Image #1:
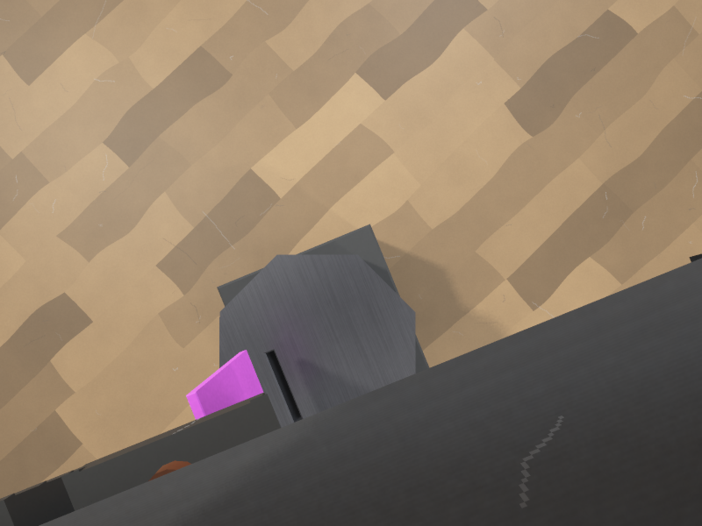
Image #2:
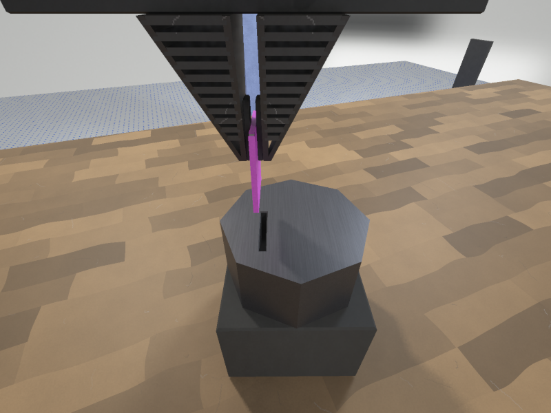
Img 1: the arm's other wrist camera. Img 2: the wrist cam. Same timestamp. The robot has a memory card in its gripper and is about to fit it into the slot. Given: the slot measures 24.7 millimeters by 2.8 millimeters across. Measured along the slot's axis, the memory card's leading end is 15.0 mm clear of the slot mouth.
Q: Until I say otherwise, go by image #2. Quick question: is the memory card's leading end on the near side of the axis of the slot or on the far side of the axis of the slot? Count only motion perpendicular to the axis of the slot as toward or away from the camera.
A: far side
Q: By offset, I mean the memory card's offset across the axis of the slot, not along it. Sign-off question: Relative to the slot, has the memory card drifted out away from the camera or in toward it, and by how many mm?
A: Out away from the camera, 6.0 mm
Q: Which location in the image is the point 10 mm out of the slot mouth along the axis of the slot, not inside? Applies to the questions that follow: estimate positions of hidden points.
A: [262, 212]
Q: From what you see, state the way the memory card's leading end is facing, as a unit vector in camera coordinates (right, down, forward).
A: [0.00, 0.78, 0.62]
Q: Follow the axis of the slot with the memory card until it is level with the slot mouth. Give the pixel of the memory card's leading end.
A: [259, 221]
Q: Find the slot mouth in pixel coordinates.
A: [263, 229]
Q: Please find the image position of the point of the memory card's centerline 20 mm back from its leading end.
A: [255, 152]
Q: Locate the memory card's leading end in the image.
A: [257, 194]
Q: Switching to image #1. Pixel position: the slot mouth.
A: [283, 386]
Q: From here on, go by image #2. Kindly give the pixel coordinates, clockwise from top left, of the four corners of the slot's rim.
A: [261, 212], [266, 212], [265, 250], [258, 250]
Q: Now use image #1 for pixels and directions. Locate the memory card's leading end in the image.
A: [258, 389]
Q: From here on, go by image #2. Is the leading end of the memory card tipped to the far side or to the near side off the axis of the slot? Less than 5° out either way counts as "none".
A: none
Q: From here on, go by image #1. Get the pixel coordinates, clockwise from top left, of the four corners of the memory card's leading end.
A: [239, 352], [246, 349], [278, 427], [271, 430]
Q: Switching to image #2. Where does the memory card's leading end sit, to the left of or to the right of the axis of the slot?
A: left
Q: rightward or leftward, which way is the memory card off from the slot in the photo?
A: leftward
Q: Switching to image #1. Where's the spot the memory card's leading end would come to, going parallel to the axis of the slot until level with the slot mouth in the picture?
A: [271, 372]
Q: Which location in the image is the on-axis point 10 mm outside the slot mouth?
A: [277, 398]
